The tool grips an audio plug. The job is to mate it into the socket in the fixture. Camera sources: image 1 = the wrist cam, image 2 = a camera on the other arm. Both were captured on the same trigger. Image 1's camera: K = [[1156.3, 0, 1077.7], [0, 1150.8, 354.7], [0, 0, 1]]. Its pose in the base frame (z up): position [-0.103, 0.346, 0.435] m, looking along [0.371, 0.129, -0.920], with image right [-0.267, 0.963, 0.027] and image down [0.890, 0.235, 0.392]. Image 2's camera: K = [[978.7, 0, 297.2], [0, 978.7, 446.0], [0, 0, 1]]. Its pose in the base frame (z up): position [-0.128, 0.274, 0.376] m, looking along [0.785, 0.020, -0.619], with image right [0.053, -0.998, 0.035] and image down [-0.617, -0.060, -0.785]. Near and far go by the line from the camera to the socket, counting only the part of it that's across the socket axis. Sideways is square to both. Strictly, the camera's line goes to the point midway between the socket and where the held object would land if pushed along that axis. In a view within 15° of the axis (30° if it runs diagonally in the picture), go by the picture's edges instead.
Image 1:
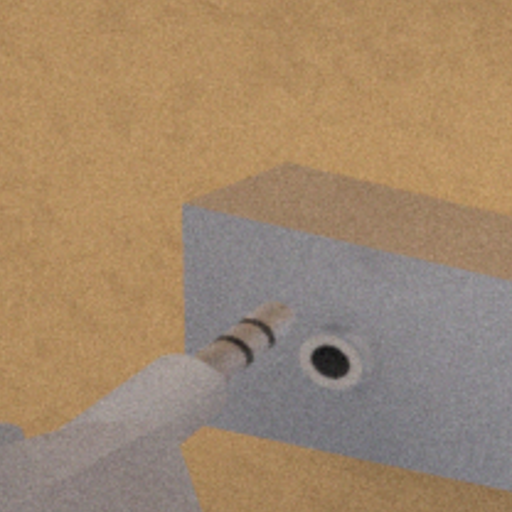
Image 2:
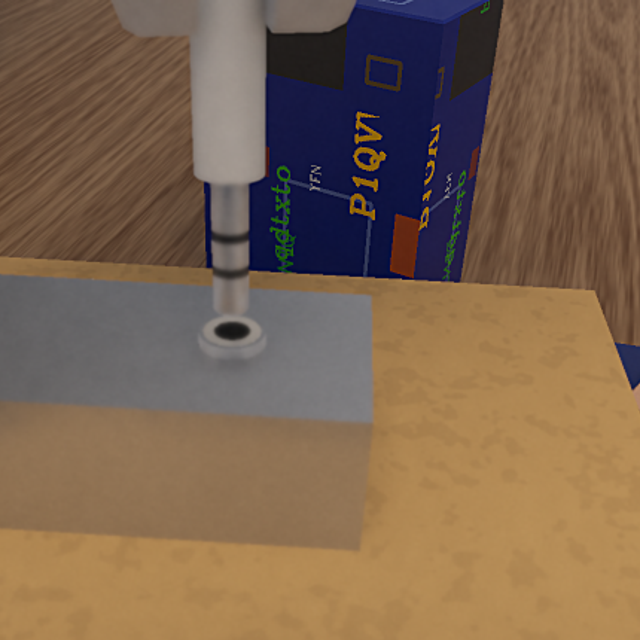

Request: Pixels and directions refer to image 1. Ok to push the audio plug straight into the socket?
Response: No. Tilt the audio plug's back end 5 degrees up in the image and 4 degrees closer to the camera, pivoting on its leading end. Move the audio plug 6.5 mm down in the image and 5.5 mm farther from the camera. Then push it straight in.
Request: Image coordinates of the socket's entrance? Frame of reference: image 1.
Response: (330, 361)
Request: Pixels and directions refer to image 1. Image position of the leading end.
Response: (281, 314)
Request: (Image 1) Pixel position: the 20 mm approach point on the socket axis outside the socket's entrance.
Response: (207, 447)
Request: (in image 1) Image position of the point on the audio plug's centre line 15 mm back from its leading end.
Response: (181, 391)
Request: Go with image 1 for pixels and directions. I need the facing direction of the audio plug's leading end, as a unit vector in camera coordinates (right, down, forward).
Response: [-0.01, -0.49, 0.87]
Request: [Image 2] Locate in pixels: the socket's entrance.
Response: (232, 331)
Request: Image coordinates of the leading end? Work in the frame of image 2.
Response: (231, 312)
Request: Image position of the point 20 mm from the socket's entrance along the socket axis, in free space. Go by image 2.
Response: (230, 158)
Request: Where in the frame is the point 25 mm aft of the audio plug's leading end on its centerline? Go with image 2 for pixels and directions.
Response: (228, 47)
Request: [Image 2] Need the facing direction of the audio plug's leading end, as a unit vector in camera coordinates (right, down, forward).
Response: [-0.02, 0.85, 0.53]
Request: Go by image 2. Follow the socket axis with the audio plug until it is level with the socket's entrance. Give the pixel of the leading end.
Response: (231, 373)
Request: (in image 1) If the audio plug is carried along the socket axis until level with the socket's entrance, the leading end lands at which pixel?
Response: (324, 289)
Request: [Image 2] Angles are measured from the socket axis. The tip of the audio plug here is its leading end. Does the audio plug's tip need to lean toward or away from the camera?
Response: It needs to lean away from the camera.
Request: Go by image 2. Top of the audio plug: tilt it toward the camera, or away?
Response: Toward
